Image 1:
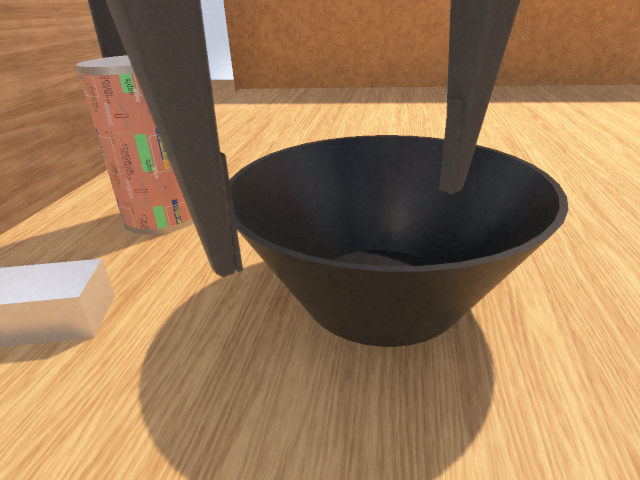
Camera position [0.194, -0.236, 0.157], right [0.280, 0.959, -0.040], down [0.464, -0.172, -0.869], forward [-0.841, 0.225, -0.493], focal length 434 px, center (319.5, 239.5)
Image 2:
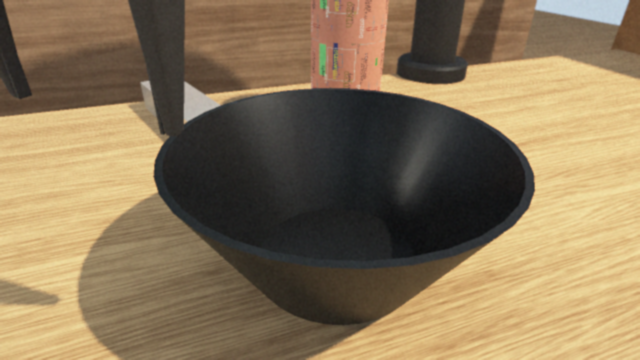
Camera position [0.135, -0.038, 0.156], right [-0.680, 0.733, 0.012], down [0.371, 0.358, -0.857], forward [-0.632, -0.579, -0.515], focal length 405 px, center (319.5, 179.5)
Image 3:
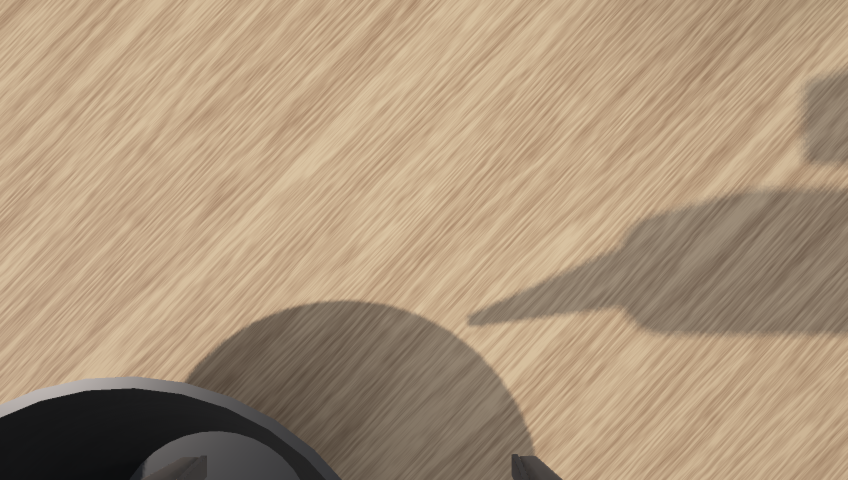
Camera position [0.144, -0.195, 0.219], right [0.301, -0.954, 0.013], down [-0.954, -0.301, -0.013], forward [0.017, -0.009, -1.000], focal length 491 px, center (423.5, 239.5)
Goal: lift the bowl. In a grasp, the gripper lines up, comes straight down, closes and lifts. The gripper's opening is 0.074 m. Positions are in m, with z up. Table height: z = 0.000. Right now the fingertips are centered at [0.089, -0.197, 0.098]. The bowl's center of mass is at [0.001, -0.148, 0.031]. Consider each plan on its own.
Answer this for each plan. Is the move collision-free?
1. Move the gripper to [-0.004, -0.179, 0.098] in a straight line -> Yes.
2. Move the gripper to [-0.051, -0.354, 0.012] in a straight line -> No.
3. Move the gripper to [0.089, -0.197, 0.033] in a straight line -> No.
